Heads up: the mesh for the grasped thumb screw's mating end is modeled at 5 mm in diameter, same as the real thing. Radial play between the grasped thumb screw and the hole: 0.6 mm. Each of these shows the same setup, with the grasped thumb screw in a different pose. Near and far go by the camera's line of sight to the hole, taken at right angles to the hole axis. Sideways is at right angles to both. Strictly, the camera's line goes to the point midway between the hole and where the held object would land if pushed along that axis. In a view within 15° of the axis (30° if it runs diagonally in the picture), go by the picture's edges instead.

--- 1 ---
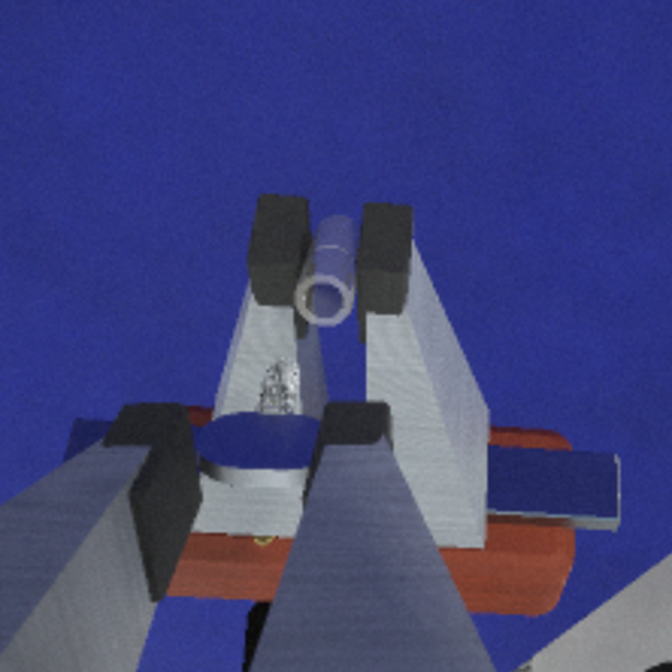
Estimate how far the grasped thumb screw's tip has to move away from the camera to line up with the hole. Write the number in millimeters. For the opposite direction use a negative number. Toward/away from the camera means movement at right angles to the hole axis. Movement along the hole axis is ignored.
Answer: -4
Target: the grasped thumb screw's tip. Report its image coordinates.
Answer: (283, 372)
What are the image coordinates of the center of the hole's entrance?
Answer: (323, 300)
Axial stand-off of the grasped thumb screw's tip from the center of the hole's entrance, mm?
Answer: 17 mm

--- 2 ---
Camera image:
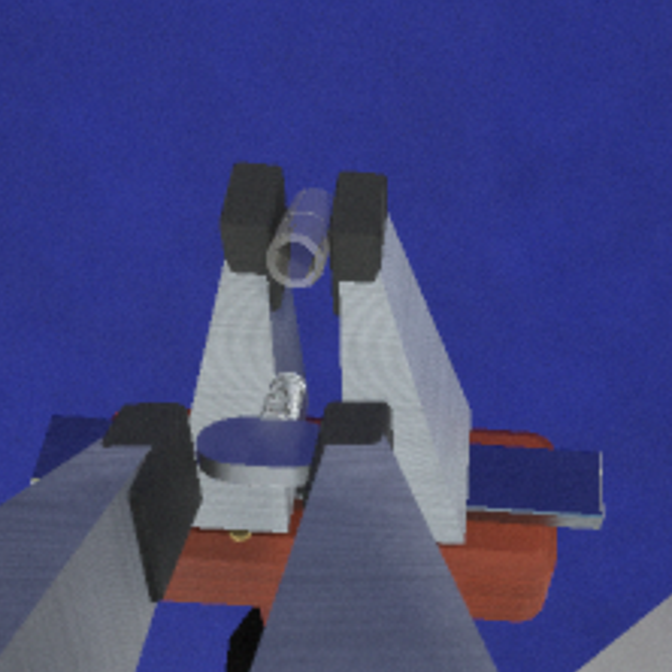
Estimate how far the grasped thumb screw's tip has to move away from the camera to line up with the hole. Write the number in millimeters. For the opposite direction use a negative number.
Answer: -10
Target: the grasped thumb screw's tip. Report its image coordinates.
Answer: (288, 386)
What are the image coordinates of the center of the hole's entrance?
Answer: (295, 261)
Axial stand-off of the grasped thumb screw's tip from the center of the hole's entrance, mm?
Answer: 19 mm

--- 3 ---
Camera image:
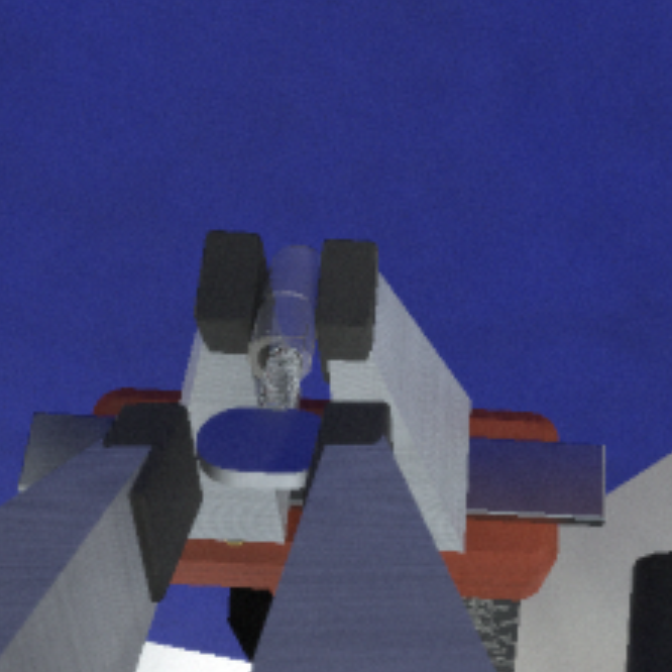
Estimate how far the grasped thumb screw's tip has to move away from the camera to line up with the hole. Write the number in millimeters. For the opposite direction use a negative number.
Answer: 1
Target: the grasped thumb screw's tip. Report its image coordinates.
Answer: (286, 359)
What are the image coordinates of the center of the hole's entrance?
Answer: (279, 360)
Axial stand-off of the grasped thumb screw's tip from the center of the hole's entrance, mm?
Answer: 0 mm

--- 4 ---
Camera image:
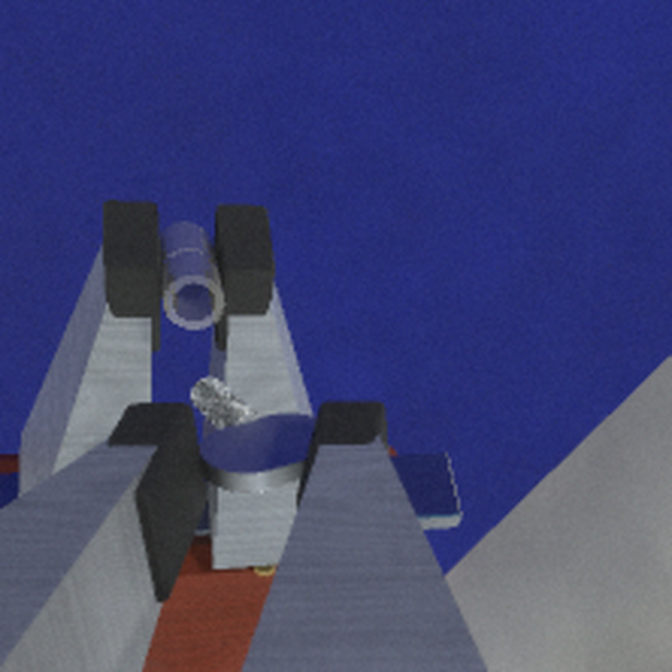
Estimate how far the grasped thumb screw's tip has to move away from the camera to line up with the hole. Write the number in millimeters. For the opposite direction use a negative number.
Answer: -6
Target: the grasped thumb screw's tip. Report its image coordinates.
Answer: (206, 392)
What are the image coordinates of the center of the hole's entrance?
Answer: (194, 302)
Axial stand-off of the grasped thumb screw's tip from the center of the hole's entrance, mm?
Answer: 17 mm

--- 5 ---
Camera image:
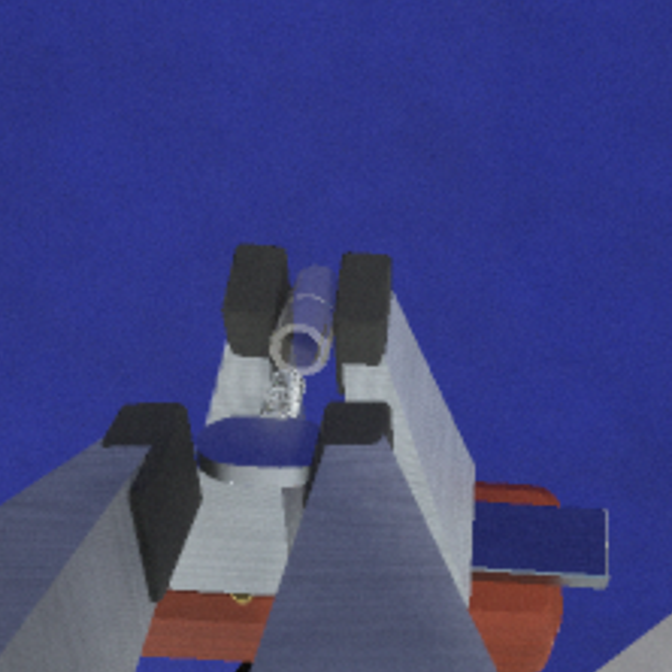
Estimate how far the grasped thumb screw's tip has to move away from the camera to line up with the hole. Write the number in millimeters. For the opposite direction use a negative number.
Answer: 0
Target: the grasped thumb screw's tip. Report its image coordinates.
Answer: (288, 383)
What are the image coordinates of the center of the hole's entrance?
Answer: (299, 350)
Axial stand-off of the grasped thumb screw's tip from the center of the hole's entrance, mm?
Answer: 11 mm

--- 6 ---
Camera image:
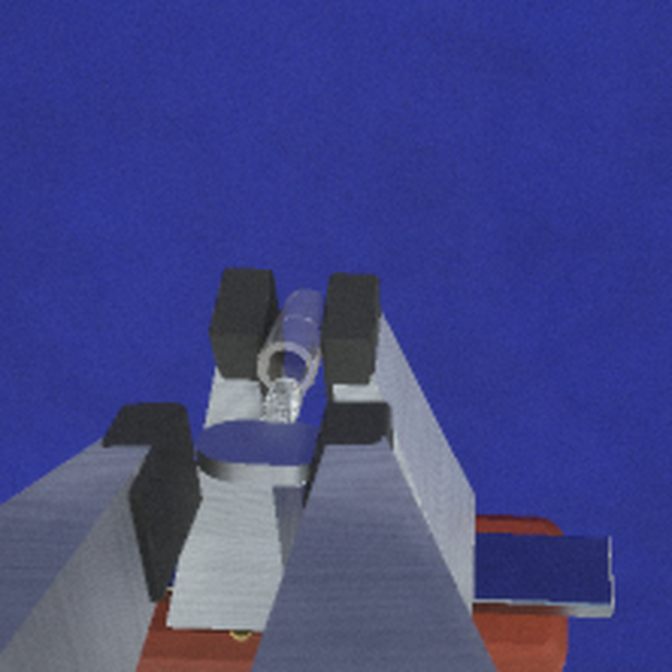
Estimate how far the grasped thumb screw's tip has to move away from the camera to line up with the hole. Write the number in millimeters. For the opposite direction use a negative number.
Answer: 1
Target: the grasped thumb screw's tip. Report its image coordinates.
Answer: (286, 392)
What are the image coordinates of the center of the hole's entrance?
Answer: (286, 368)
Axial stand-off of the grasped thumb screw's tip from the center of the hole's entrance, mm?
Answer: 9 mm

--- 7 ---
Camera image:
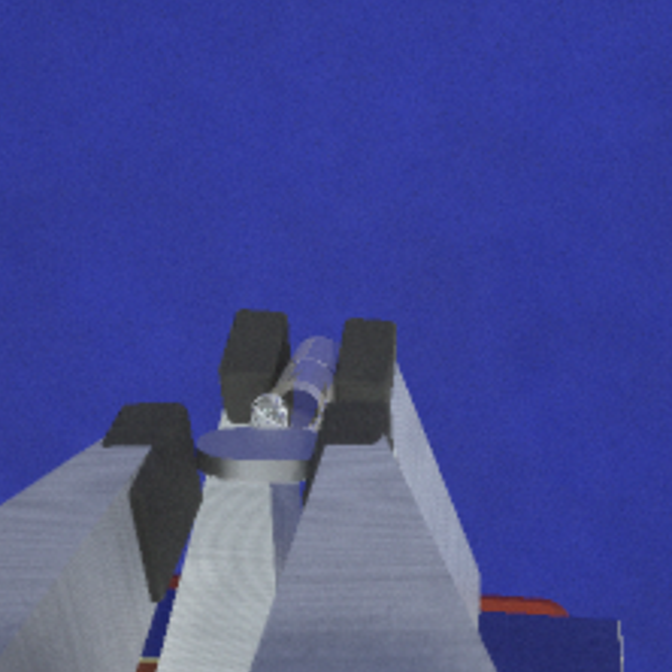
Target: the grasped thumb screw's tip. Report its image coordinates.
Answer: (269, 409)
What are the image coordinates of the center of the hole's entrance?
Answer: (297, 409)
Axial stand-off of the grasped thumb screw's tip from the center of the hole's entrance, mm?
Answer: 1 mm

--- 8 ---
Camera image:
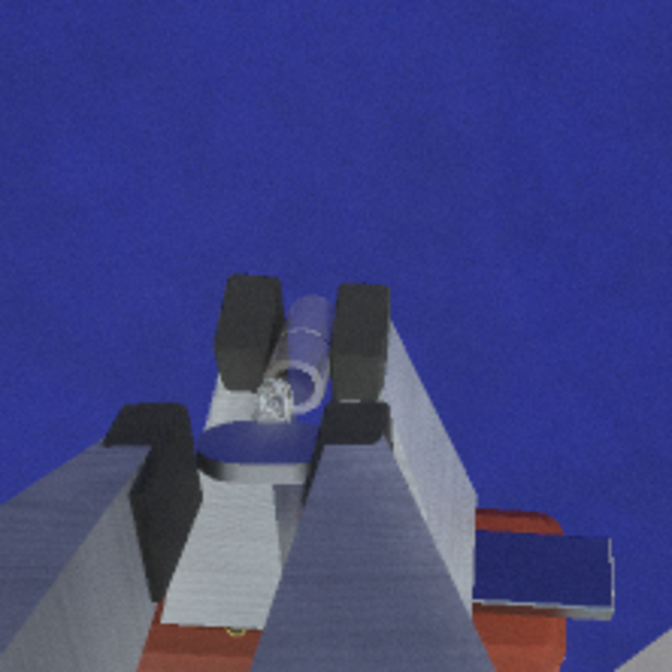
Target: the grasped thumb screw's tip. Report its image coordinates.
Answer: (274, 393)
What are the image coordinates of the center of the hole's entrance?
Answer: (293, 387)
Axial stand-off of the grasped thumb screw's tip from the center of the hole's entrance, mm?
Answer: 2 mm
